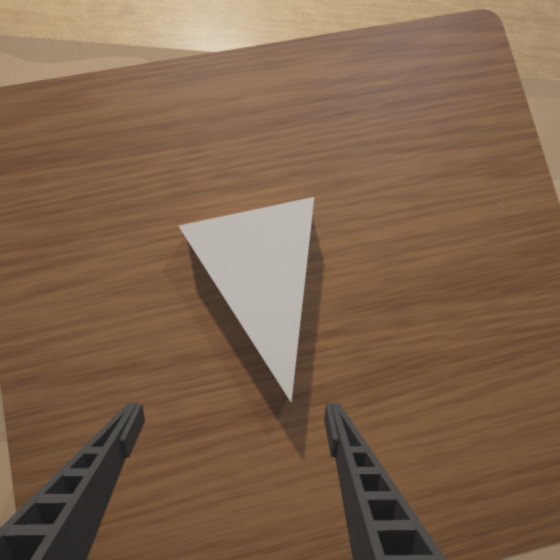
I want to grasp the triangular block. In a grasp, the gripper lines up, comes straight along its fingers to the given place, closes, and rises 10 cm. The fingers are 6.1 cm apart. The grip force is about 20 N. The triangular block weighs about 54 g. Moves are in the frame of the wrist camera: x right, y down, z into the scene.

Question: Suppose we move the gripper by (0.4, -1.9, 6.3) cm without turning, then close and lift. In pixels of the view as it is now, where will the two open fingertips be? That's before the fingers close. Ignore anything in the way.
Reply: (201, 326) and (316, 328)

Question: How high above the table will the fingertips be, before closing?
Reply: 0.7 cm

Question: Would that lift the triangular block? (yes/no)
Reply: yes

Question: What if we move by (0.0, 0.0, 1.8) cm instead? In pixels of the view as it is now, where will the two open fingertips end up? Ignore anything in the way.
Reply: (163, 393) and (318, 393)

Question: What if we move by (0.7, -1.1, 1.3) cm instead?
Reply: (176, 368) and (337, 369)
